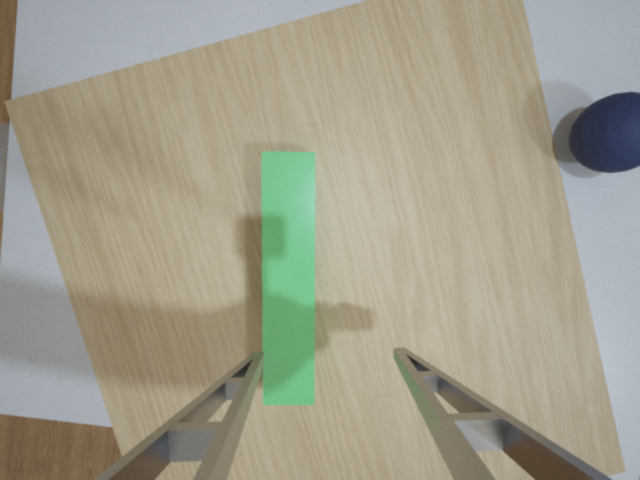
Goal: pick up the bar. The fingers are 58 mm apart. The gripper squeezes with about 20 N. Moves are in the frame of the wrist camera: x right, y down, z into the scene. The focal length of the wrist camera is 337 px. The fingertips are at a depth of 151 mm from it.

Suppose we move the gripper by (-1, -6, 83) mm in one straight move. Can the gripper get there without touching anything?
Yes

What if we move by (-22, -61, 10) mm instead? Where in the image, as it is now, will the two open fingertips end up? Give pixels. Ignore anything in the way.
(221, 223) and (342, 219)

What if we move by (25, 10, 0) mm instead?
(319, 380) and (448, 375)

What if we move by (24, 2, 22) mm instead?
(317, 346) and (429, 342)

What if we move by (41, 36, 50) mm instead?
(346, 389) and (443, 385)
